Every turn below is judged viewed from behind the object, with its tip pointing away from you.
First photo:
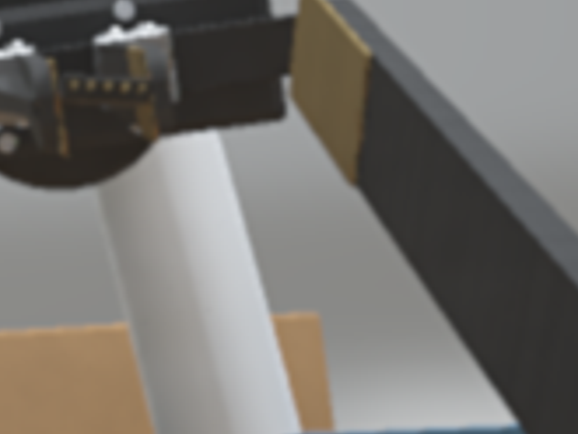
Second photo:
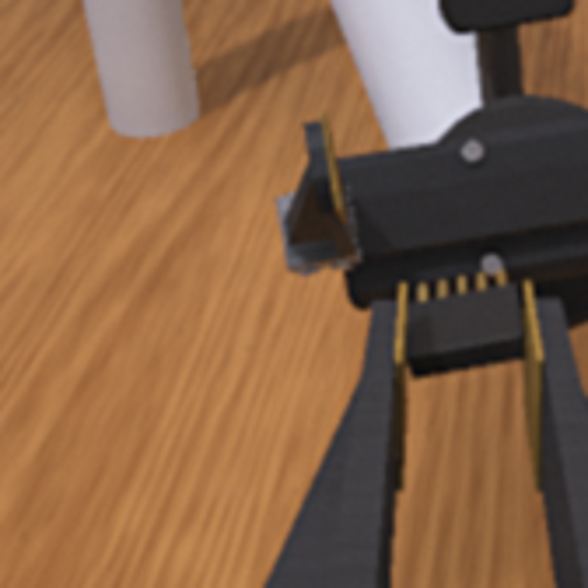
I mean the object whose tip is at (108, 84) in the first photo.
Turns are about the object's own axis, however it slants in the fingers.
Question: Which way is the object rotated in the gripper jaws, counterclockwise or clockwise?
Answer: Counterclockwise
